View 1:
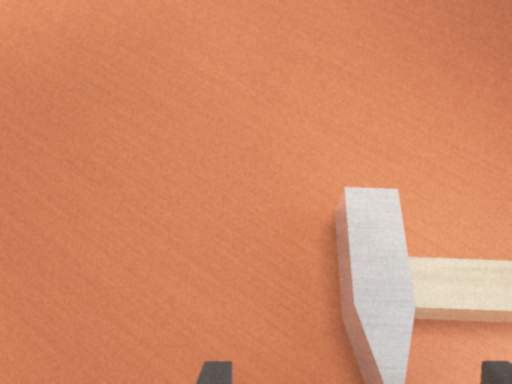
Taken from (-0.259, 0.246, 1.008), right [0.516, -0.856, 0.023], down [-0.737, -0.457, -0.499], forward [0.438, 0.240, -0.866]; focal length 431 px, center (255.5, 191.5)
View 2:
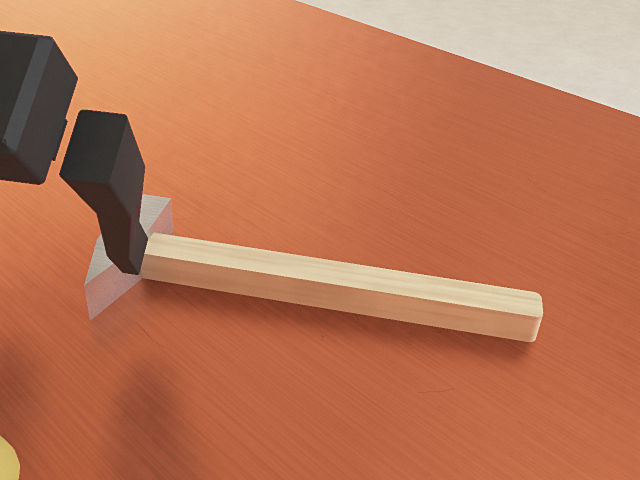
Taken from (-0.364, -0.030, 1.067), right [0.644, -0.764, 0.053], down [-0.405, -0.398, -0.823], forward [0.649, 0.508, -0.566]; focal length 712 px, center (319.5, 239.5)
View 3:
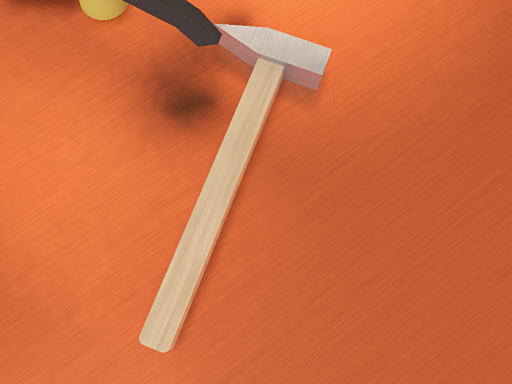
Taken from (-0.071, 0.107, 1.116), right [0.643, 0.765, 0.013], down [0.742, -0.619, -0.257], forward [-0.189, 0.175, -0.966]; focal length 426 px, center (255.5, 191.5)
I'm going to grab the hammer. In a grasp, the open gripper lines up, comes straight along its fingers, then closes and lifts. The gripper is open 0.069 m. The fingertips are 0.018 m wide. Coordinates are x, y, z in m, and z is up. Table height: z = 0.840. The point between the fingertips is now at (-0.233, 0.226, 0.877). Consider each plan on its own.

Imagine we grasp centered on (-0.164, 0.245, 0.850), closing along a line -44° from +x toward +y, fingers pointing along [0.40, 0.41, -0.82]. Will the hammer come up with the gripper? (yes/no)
yes

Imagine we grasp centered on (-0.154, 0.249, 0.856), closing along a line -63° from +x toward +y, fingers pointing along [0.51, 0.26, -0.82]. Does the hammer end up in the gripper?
Yes.

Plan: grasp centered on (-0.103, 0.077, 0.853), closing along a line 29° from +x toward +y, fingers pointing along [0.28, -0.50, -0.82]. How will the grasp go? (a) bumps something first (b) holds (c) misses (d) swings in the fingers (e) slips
d

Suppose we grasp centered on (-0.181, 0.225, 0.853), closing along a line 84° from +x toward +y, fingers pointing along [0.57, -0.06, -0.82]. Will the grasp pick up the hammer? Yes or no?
No

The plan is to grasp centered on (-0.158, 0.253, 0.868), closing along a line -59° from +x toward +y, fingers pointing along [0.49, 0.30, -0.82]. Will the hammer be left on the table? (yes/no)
yes

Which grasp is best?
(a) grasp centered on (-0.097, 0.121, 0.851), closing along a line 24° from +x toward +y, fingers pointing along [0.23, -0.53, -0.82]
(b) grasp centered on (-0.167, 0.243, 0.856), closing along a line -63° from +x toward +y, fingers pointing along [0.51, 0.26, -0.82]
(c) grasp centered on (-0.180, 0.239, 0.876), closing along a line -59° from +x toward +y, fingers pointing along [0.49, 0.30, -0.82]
(b)
